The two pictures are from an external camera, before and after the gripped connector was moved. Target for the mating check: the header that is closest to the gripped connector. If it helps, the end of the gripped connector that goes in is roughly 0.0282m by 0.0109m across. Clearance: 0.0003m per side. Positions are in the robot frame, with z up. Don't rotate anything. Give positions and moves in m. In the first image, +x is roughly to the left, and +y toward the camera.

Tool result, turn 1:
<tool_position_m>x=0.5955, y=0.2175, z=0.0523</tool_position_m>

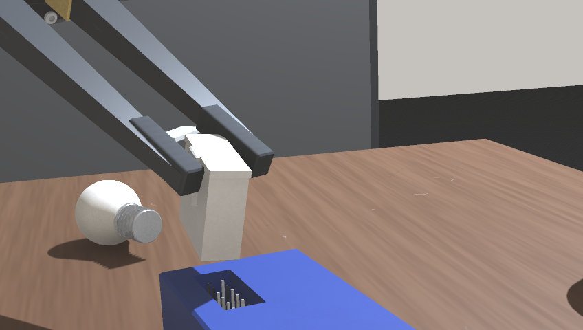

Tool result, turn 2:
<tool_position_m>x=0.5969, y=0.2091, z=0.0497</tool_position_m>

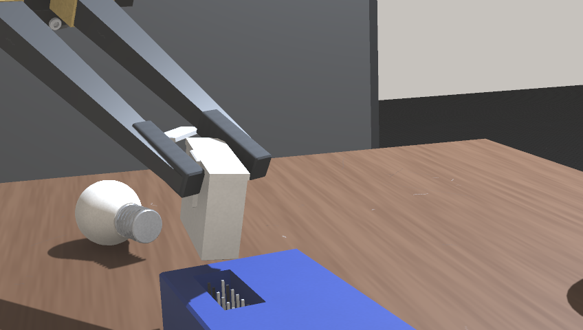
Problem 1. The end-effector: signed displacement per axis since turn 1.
x=0.0014, y=-0.0084, z=-0.0026
